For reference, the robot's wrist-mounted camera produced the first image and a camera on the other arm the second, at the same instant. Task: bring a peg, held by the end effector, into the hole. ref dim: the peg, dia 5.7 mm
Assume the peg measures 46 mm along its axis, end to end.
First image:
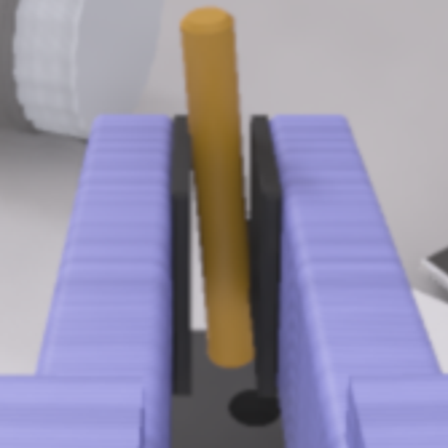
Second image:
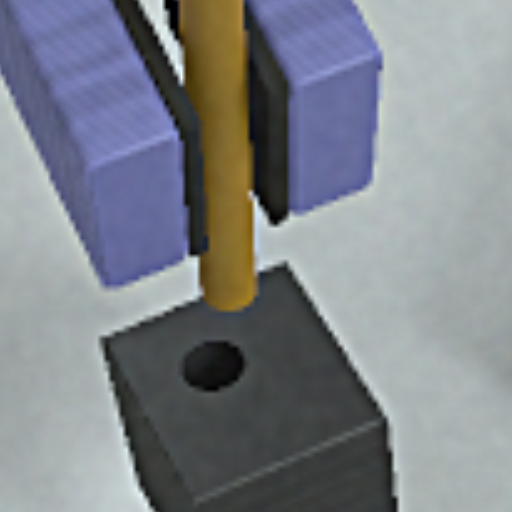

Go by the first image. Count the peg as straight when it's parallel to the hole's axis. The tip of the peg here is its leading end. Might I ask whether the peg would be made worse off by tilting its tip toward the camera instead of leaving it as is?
Yes

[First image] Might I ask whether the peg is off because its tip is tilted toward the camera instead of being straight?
Yes

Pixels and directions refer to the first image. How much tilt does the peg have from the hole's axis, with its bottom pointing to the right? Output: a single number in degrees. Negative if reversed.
4

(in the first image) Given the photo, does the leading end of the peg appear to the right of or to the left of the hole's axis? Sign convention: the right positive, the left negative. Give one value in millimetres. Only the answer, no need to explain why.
-3.1

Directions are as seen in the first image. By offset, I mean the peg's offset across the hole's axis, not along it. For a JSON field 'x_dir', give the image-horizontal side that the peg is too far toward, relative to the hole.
left
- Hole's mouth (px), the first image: [255, 407]
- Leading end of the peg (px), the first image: [232, 356]
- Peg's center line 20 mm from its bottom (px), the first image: [222, 221]
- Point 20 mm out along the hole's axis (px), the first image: [260, 286]
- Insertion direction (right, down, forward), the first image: [0.00, 0.85, 0.53]
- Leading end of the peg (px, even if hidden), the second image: [228, 294]
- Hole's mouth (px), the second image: [213, 365]
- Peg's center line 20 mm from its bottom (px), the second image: [219, 146]
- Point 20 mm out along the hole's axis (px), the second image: [184, 226]
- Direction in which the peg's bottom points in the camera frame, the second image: [0.01, 0.51, 0.86]
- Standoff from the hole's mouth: 8.9 mm
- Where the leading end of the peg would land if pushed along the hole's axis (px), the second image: [239, 354]
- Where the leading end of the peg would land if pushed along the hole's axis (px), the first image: [230, 408]
